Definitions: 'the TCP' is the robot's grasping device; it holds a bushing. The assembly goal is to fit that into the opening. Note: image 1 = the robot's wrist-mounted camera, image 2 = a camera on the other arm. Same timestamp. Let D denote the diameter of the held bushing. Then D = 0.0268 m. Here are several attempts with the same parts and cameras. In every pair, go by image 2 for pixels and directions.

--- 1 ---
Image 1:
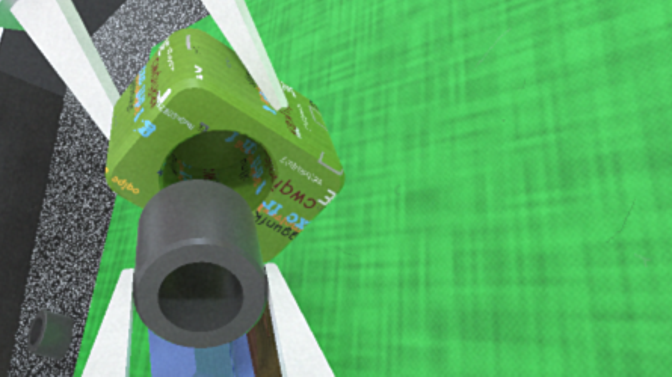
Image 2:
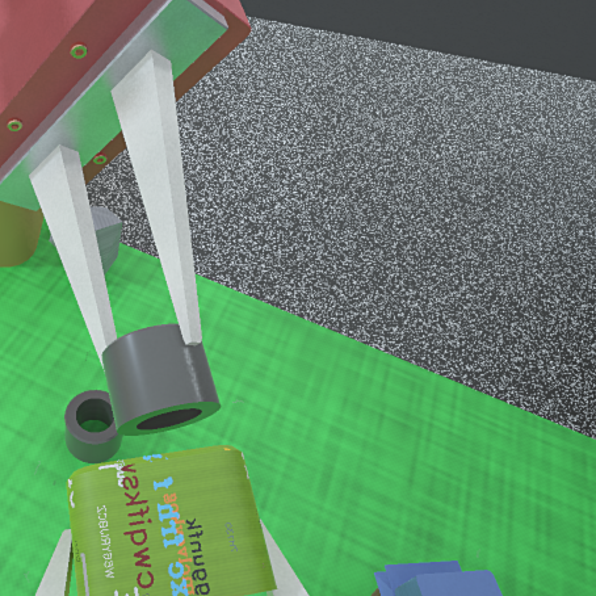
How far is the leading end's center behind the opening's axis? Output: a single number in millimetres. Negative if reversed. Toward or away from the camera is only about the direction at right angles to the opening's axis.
-1.4
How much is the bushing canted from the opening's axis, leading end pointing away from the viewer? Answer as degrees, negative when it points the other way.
4
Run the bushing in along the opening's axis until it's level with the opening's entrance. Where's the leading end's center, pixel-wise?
[179, 471]

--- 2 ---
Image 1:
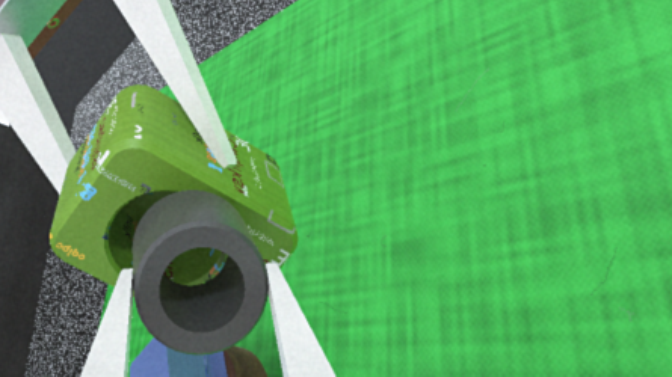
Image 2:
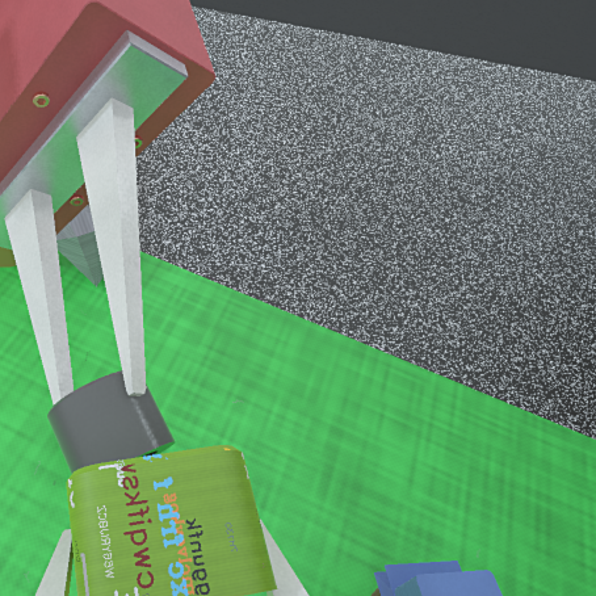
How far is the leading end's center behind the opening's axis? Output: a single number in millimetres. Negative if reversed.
3.3
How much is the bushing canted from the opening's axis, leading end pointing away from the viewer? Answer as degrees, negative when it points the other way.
8
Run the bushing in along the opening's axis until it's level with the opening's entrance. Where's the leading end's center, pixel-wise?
[130, 484]

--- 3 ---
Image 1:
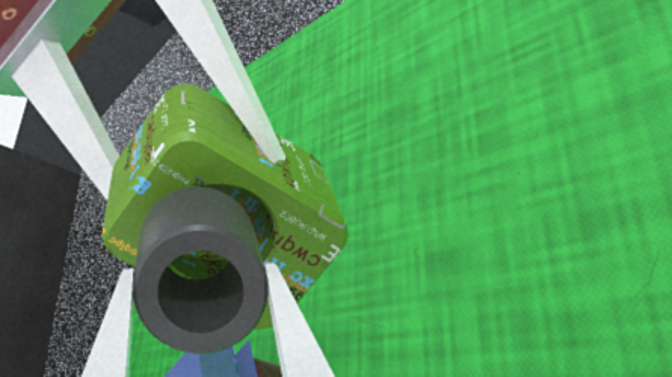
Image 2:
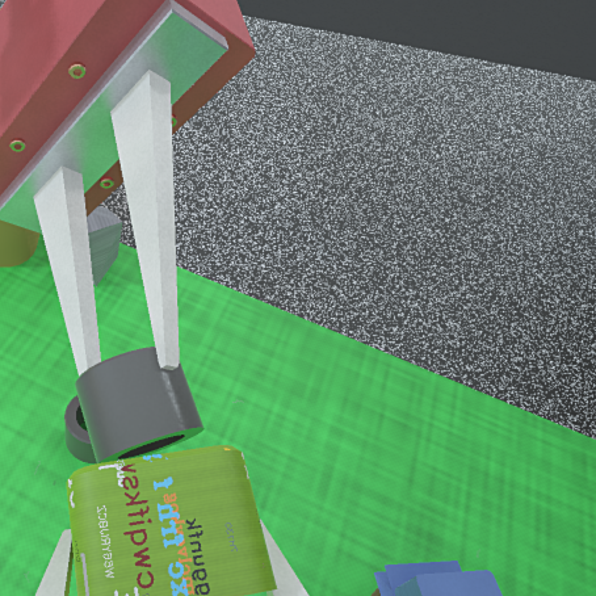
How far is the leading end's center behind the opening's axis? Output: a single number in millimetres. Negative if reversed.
-5.6
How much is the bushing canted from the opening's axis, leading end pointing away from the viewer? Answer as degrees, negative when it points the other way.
7
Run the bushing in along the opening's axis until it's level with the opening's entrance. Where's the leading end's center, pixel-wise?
[155, 471]

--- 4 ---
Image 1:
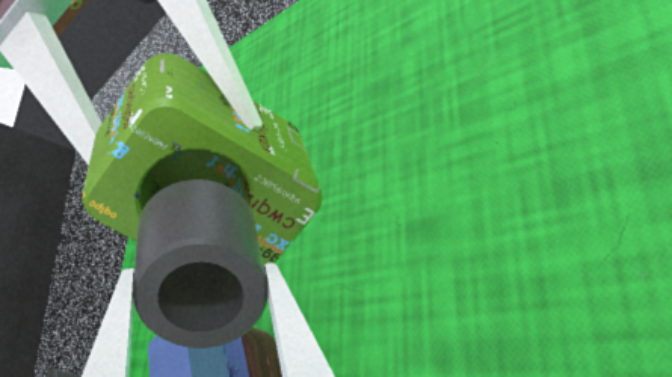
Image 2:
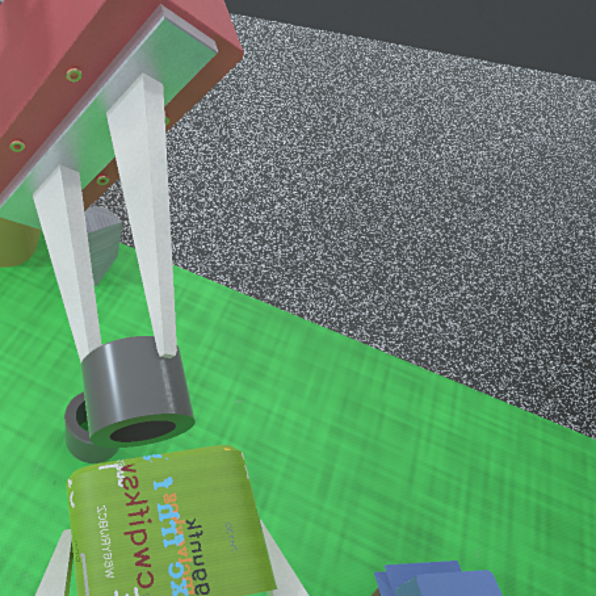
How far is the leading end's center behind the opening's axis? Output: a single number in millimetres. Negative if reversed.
0.0
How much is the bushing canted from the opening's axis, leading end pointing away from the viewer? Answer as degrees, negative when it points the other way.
0
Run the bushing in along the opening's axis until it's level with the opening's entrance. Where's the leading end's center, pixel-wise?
[151, 477]

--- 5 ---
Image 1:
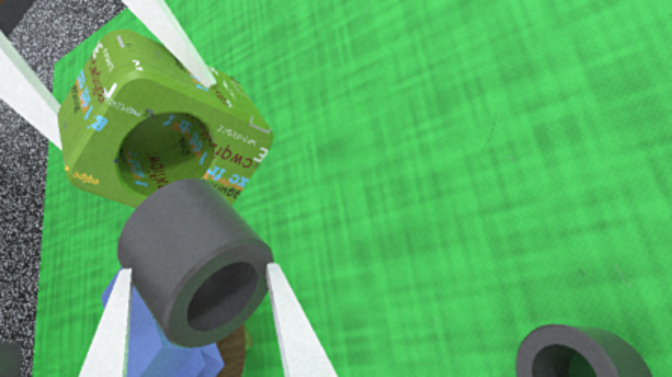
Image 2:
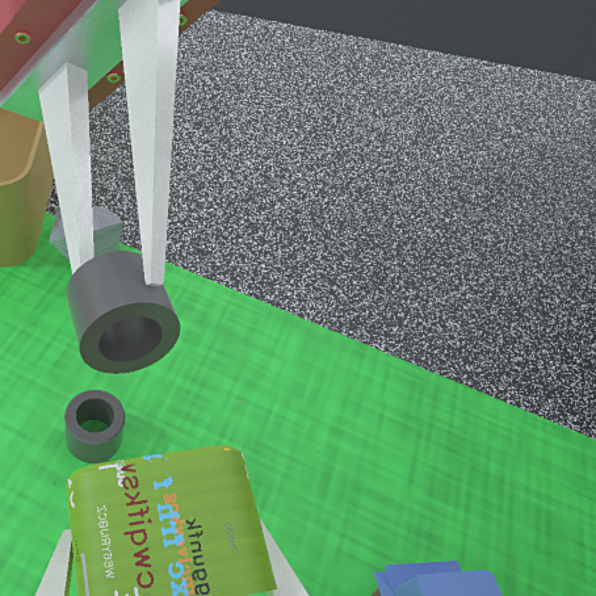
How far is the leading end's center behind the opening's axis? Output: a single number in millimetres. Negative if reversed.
-8.3
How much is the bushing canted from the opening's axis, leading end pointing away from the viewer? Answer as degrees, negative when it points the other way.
-15
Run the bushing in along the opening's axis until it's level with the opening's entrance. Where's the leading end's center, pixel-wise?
[153, 469]
